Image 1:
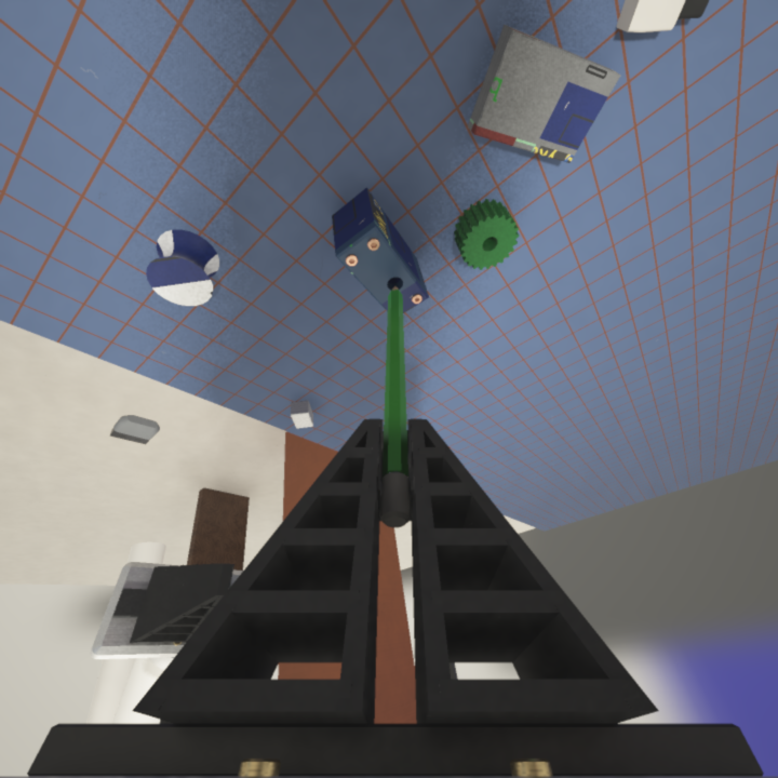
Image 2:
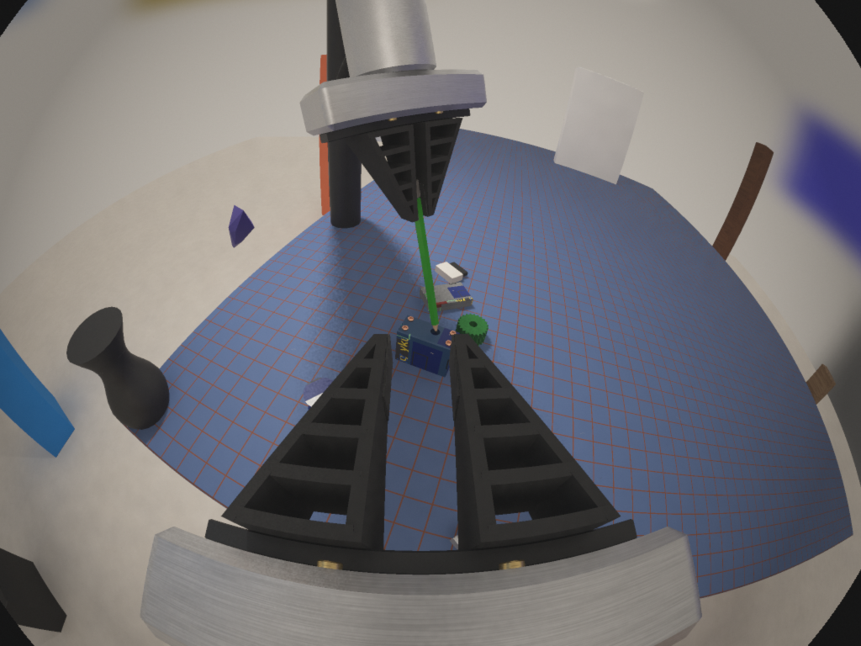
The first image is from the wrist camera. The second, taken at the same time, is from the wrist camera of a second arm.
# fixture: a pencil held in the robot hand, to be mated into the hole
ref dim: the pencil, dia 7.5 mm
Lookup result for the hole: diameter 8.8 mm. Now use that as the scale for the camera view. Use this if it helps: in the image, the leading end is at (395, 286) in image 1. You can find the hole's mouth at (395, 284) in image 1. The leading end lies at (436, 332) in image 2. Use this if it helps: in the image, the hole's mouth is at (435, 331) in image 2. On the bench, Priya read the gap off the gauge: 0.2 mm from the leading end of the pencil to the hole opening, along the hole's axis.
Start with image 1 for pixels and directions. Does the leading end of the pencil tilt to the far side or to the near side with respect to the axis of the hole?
far side
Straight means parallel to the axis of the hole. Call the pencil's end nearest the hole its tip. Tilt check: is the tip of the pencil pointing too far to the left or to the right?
right
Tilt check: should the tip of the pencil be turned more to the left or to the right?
left
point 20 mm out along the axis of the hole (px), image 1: (401, 308)
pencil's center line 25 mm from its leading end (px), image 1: (395, 309)
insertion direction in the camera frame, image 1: [-0.15, -0.81, 0.57]
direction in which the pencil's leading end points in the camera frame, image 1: [0.00, -0.68, 0.74]
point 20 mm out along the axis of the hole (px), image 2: (438, 315)
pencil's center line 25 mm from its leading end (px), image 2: (433, 310)
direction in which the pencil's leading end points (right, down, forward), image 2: [0.14, 0.78, 0.61]
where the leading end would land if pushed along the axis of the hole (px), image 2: (436, 332)
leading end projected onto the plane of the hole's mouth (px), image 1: (395, 286)
